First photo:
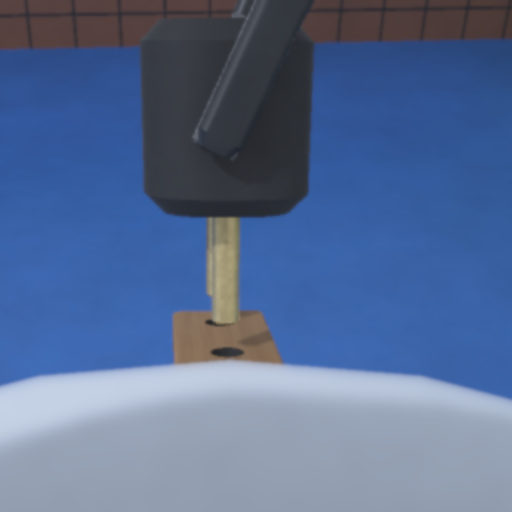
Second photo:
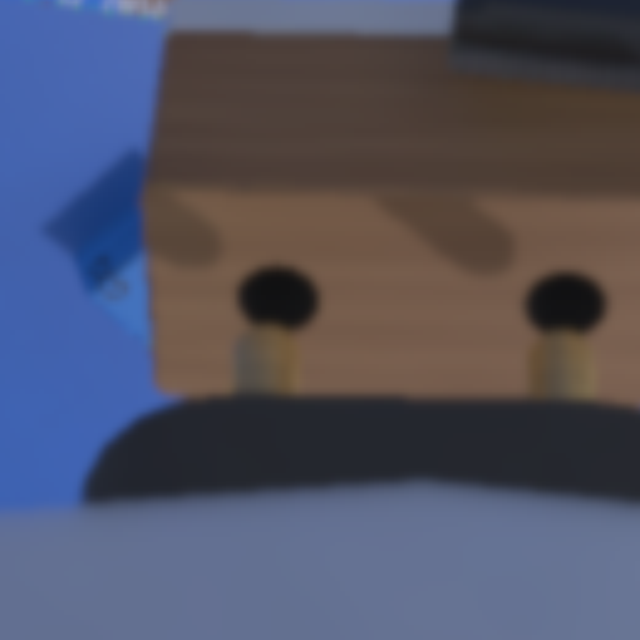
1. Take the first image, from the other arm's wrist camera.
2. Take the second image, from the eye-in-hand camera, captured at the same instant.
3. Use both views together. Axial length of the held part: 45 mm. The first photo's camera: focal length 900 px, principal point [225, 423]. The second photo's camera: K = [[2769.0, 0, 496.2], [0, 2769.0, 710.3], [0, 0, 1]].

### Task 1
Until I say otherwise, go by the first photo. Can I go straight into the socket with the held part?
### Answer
Yes. It's lined up and straight, so slide it straight in.
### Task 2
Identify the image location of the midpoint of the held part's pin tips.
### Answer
[221, 308]
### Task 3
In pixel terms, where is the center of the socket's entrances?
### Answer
[223, 336]
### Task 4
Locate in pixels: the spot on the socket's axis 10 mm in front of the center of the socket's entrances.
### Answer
[223, 279]
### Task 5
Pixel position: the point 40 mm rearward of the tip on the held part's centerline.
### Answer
[223, 59]
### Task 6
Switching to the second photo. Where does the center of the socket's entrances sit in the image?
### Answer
[422, 302]
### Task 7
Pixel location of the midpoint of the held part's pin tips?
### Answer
[413, 351]
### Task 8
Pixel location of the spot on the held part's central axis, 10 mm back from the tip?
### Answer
[412, 449]
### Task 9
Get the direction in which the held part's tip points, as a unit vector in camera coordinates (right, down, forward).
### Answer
[-0.01, -0.70, 0.71]
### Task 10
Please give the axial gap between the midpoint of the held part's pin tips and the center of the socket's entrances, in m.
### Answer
0.0049 m
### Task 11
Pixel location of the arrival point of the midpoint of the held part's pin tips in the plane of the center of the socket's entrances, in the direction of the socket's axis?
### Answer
[414, 306]
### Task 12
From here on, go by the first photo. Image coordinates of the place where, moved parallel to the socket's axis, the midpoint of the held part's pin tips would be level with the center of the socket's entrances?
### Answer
[221, 335]
